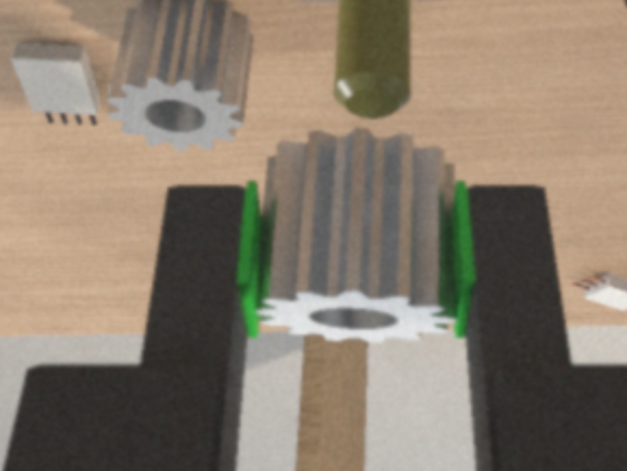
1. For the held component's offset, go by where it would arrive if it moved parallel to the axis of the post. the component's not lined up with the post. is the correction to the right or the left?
to the right
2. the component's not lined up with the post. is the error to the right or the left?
to the left
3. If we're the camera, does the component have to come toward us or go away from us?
toward us
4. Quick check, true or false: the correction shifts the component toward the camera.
True
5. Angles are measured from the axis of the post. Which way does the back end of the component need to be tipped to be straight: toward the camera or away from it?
The back end needs to be tipped toward the camera.
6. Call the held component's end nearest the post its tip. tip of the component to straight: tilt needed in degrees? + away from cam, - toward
+7°
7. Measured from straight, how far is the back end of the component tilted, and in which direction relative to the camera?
7°, away from the camera
